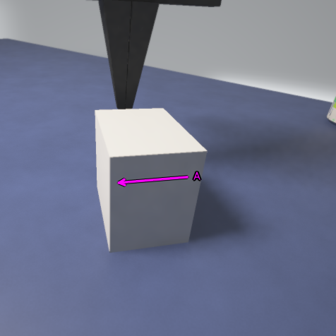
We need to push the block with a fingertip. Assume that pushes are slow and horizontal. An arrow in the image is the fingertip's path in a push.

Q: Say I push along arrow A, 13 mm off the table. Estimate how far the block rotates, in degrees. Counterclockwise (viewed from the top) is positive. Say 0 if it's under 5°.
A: 47

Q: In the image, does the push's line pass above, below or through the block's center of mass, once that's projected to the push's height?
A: Above it

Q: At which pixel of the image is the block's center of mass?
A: (139, 172)

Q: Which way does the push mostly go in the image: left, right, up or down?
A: left

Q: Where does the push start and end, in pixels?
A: From (187, 177) to (119, 182)
